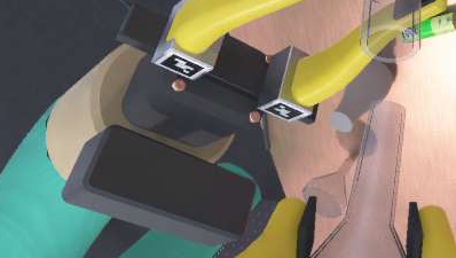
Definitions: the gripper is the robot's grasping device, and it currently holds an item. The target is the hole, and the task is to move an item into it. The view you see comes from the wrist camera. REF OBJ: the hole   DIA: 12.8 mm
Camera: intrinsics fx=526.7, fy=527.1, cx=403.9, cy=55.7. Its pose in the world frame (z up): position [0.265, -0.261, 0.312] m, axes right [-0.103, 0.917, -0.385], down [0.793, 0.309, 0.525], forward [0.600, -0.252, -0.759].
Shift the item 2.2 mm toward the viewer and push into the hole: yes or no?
No. That move goes the wrong way. Tilt the item's rear end 6° to the right and 9° toward the viewer, pivoting on its tip. Shift the item 2.2 mm away from the viewer. Then guide it straight in.
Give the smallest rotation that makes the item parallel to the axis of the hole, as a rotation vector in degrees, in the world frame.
[-6, -8, 5]
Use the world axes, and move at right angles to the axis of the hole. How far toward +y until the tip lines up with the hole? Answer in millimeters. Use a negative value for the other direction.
-0.4
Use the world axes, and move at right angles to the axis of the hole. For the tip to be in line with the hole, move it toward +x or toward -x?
+x
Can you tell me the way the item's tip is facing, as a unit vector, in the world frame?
[-0.43, -0.26, -0.87]
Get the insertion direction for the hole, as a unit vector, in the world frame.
[-0.27, -0.38, -0.88]
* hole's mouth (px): (390, 44)
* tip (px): (388, 107)
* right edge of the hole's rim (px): (413, 45)
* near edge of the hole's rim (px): (390, 29)
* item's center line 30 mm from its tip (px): (367, 235)
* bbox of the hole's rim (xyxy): [366, 29, 413, 58]
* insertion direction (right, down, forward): [0.02, -0.80, 0.60]
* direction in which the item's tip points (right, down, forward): [0.14, -0.87, 0.47]
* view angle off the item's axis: 68°
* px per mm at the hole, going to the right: 3.7
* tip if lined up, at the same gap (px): (386, 112)
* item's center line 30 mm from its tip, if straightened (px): (382, 231)
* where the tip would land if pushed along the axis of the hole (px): (391, 39)
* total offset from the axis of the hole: 2.2 mm
